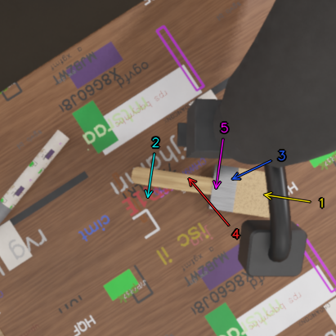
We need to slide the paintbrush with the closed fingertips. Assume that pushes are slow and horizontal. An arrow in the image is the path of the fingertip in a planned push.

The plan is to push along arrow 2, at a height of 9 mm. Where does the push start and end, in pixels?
From (154, 153) to (147, 197)

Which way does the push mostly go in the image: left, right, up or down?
down

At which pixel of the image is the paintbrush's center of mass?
(216, 187)

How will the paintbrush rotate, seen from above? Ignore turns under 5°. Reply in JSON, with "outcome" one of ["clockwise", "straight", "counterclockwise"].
{"outcome": "counterclockwise"}
